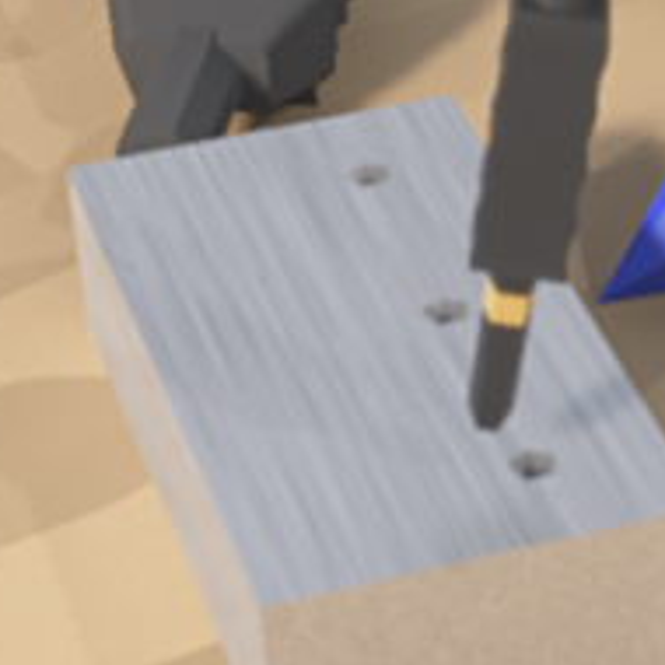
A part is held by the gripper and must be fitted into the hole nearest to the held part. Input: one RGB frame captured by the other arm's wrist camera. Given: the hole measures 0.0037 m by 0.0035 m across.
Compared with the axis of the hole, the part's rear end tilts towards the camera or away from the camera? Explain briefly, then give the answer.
If it were straight, the part would be seen about 53° from end-on
It's seen about 57° from end-on
Its rear end leans 57 - 53 = 4° away from the camera, so its leading end points towards the camera
Answer: Away
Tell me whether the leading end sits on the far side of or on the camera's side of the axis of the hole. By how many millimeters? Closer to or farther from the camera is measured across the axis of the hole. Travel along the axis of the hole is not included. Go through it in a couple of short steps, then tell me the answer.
Leading end at [487, 424], hole at [533, 464]
Gap along the axis ≈ 4.6 mm
Pushed straight in, it lands at [489, 475]
Its miss has a component of 10.2 px towards the camera
Scale that way ≈ 8.5 px/mm
Offset = 10.2 / 8.5 = 1.2 mm
Answer: Camera's side, 1.2 mm
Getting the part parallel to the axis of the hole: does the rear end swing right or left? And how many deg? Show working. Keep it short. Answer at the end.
Leading end at [487, 424]
20 mm back along its center line: [532, 173]
If it were straight, that would be at [481, 179]
The difference has a component of 50.6 px right
At about 15.01 px/mm, that's 50.6 / 15.01 = 3.4 mm
Its rear end leans asin(3.4 / 20) = 10° that way, so its leading end points left
Answer: Left, 10°
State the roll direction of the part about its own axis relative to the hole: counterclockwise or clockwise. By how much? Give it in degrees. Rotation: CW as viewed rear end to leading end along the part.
Can't tell exactly from this view: probably between 28° clockwise and 1° counterclockwise. I'd look again from closer, or from another side.
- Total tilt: 10°
